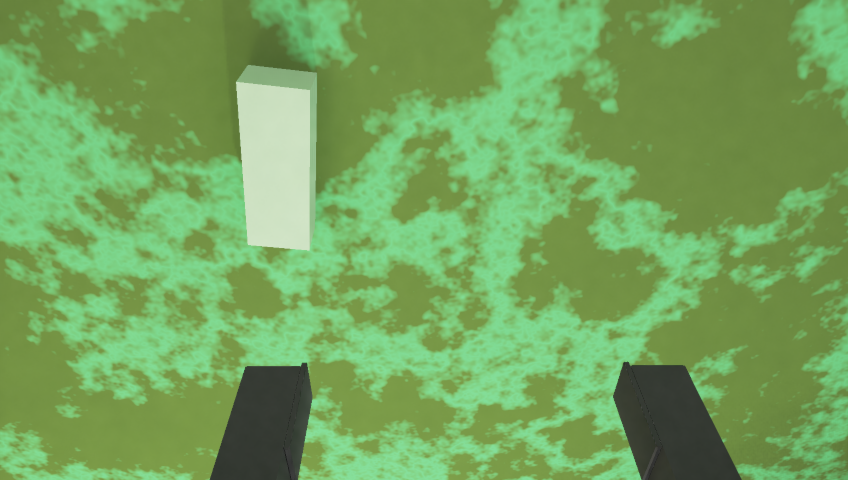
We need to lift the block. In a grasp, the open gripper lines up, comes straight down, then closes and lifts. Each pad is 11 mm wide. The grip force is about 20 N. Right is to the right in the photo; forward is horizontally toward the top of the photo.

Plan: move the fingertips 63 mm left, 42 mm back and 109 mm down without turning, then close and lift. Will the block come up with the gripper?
Yes.

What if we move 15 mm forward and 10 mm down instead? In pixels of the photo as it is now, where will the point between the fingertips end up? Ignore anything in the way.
(464, 292)

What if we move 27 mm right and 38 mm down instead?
(558, 264)
